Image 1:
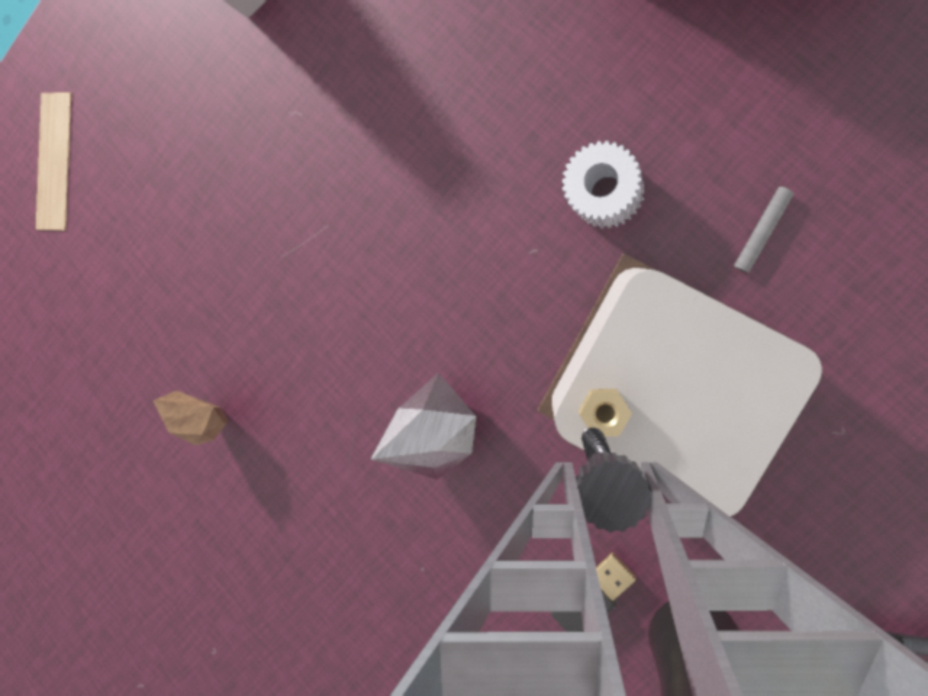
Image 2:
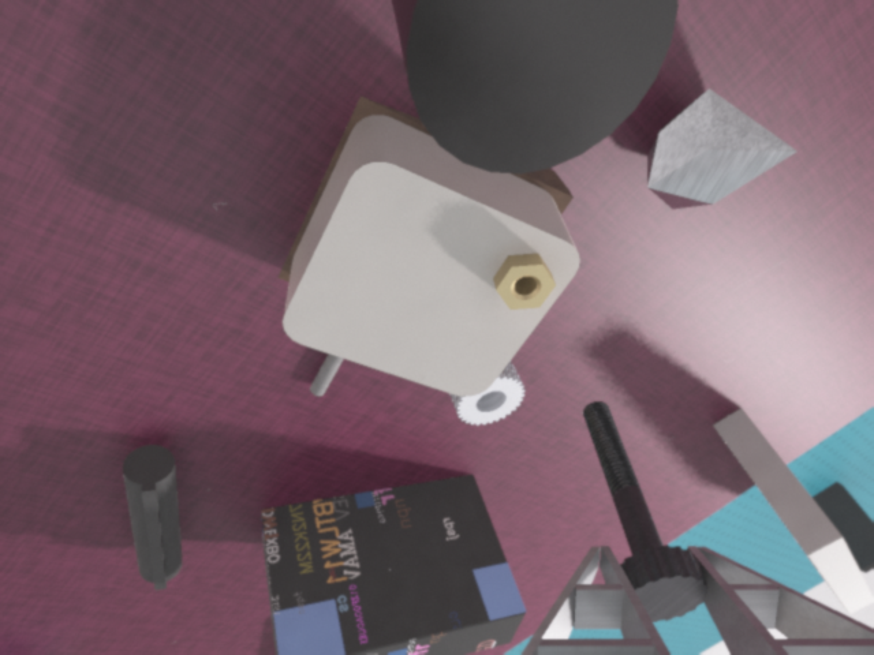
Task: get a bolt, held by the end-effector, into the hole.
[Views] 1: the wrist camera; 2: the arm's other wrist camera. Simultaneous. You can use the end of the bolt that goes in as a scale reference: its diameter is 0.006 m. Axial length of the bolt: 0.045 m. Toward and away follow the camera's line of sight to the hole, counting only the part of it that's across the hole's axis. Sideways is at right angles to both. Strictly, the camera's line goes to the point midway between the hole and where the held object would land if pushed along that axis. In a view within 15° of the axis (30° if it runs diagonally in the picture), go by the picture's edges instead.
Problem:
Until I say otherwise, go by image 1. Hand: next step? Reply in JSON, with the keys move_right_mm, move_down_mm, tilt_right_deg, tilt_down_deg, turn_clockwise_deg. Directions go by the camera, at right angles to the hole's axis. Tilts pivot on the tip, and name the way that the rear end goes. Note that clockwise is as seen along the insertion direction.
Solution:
{"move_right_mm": 7.8, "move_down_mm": 3.4, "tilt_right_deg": 0, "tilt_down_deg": 0, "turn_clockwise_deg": 0}
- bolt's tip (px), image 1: [592, 437]
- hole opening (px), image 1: [605, 414]
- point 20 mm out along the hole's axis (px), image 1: [613, 429]
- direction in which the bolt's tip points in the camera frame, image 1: [0.09, -0.12, 0.99]
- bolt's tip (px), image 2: [595, 409]
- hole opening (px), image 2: [526, 287]
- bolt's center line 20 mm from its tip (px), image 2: [622, 482]
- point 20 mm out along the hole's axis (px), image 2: [541, 335]
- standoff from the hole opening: 42.5 mm
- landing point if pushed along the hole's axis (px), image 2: [553, 296]
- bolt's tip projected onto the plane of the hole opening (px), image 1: [580, 403]
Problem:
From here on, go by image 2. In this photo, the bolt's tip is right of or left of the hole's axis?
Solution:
right
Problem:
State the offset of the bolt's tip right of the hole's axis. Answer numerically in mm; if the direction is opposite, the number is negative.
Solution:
+6.1
